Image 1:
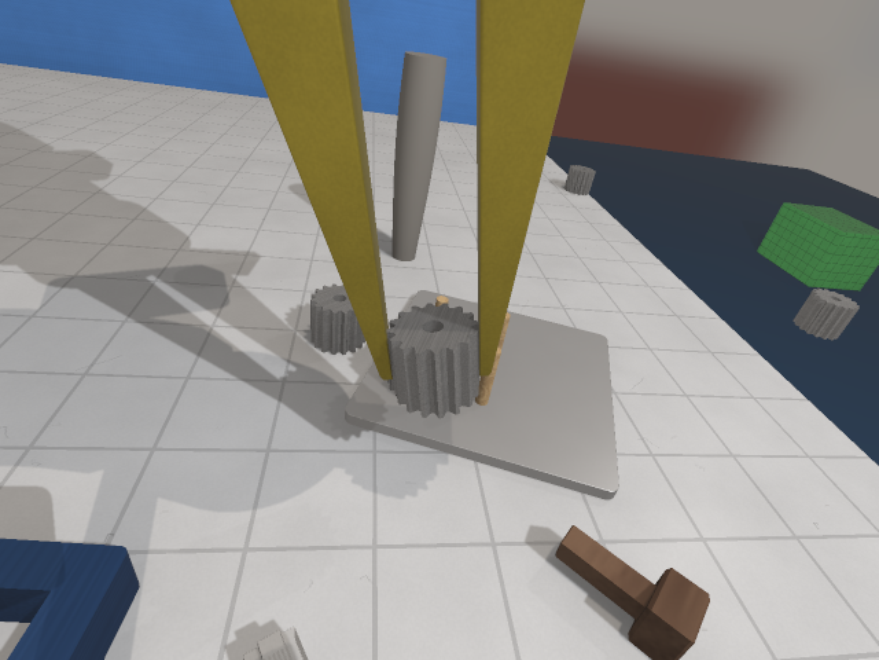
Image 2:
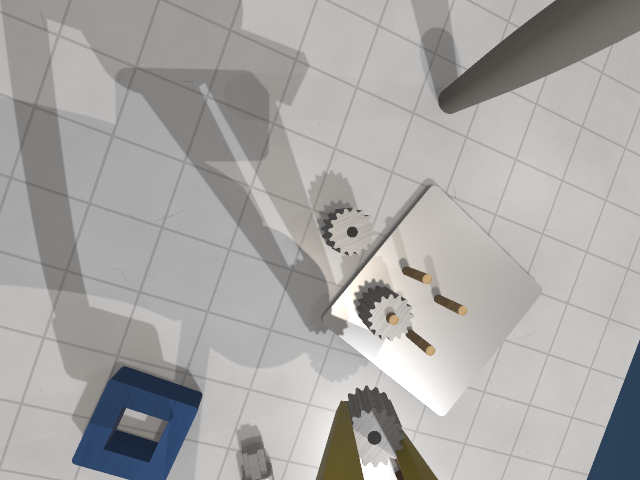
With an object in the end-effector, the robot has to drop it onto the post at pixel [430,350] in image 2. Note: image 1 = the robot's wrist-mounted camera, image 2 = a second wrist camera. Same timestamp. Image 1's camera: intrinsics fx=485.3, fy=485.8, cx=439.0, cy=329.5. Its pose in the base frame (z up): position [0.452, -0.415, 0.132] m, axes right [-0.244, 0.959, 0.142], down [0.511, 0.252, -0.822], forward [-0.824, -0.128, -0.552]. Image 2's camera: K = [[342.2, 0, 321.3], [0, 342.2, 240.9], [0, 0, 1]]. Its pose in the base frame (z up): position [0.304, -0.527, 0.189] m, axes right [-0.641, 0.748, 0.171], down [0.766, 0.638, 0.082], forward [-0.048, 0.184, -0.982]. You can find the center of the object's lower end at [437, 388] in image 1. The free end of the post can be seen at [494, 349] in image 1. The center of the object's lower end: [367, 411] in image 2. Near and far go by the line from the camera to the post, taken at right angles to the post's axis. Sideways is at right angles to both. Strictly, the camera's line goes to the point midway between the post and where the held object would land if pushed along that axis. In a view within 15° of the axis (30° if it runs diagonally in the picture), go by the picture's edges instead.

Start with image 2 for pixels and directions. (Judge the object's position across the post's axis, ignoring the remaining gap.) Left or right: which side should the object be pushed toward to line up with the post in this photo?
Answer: right

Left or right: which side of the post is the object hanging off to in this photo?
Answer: left

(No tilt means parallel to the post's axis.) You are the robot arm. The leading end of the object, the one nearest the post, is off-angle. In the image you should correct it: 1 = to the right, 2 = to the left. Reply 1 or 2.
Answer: 2

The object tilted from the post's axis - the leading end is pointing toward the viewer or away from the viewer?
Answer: Away
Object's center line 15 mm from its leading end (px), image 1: [434, 346]
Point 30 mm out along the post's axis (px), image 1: [512, 278]
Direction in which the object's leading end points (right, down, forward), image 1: [0.05, 0.83, 0.56]
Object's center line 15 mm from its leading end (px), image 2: [372, 428]
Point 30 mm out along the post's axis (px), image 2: [464, 378]
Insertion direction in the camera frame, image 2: [-0.17, -0.08, 0.98]
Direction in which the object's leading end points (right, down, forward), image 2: [0.00, 0.00, 1.00]
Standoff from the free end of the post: 9.9 mm
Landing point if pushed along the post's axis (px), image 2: [361, 400]
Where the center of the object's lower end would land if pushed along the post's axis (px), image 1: [432, 413]
